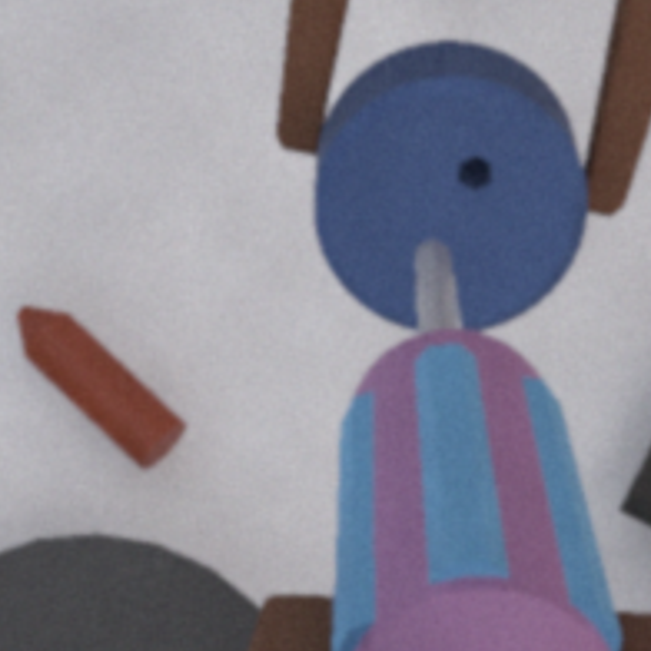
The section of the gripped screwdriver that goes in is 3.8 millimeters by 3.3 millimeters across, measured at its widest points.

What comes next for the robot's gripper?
Swing the gripped screwdriver's rear end 7 deg further from the camera, pivoting on its tip. Move the gripped screwdriver 5.3 mm to the right and 0.6 mm further from the camera. Then slide it straight in.
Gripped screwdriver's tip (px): (432, 256)
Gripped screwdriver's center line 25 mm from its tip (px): (439, 324)
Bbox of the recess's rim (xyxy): [458, 156, 492, 190]
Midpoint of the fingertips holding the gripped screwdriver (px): (473, 630)
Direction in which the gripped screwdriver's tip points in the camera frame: [0.02, -0.28, 0.96]
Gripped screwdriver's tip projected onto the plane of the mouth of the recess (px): (426, 172)
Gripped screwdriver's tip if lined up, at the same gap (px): (485, 256)
